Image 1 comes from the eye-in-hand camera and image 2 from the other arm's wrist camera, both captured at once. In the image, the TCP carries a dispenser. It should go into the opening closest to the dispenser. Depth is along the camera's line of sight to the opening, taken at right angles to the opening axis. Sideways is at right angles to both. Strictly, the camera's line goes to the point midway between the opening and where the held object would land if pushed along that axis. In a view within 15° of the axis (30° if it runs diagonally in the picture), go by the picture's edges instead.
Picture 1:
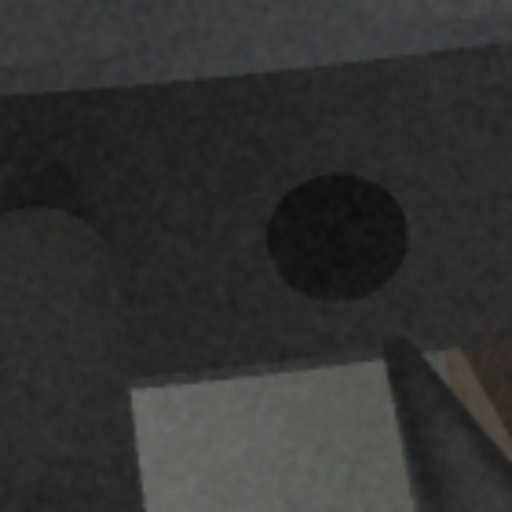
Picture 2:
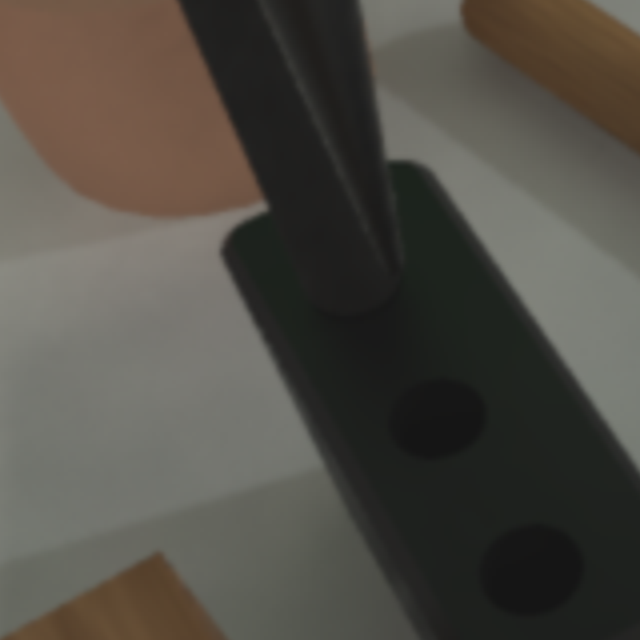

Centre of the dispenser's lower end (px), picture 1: (397, 347)
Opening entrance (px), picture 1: (337, 238)
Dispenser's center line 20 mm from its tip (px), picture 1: (465, 488)
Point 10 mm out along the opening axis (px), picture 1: (360, 289)
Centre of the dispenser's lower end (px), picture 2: (394, 267)
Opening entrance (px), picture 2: (437, 418)
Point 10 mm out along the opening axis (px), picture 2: (415, 355)
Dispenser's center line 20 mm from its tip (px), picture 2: (335, 76)
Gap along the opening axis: 22 mm
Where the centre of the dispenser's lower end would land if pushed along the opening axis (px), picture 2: (445, 417)
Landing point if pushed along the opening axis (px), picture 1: (342, 228)
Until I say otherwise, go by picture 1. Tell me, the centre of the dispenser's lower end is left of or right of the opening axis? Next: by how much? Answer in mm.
Right, 1 mm
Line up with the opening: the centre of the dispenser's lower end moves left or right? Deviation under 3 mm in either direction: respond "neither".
neither
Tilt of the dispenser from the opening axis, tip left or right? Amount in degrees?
0°
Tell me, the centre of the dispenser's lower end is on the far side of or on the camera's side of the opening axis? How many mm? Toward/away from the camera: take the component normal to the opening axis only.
Camera's side, 1 mm
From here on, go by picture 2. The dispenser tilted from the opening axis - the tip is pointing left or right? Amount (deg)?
Left, 1°
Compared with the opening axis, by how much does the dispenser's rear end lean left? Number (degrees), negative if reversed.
-1
